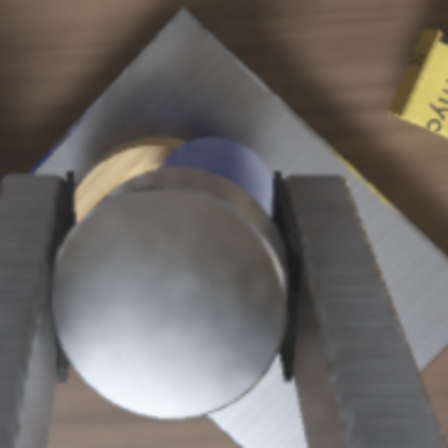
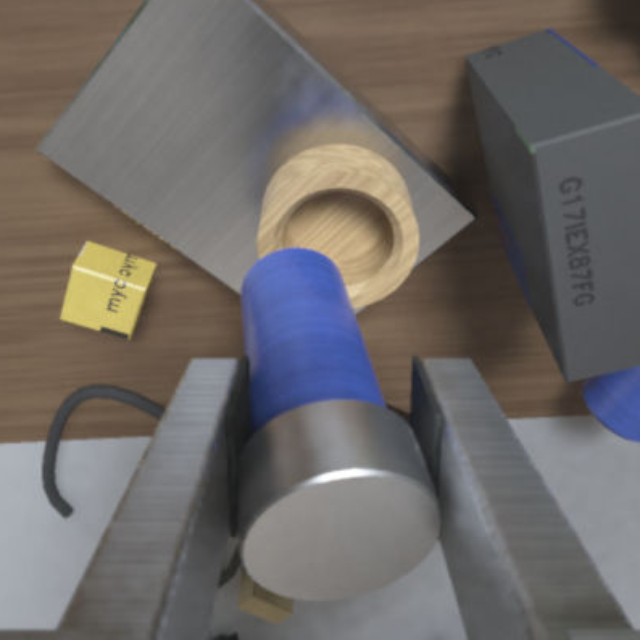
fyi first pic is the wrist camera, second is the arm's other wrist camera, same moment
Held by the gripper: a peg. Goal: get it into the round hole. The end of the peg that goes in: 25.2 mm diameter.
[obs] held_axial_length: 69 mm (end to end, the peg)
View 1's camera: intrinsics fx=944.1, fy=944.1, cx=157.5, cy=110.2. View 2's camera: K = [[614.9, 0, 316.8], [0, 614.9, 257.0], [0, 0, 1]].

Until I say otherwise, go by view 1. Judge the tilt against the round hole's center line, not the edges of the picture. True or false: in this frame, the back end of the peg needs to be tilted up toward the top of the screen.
True

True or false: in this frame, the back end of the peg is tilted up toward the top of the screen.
False

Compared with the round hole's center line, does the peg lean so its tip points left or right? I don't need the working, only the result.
right

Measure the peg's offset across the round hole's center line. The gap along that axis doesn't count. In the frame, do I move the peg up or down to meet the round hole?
down

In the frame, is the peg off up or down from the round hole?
up

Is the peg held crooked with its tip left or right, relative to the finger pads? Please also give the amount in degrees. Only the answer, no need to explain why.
9° right
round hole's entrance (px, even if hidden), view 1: (157, 240)
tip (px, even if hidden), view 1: (213, 197)
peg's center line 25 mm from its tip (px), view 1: (201, 226)
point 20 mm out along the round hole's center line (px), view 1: (157, 263)
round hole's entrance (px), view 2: (338, 246)
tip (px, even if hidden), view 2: (291, 287)
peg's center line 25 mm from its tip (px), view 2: (305, 353)
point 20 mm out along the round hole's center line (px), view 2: (340, 295)
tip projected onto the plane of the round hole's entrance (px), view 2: (292, 278)
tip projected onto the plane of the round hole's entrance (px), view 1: (212, 194)

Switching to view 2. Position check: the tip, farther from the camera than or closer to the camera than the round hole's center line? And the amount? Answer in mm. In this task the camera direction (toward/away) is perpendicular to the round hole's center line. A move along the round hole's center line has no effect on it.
9.6 mm farther

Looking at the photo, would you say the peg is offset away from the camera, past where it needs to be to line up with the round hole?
Yes
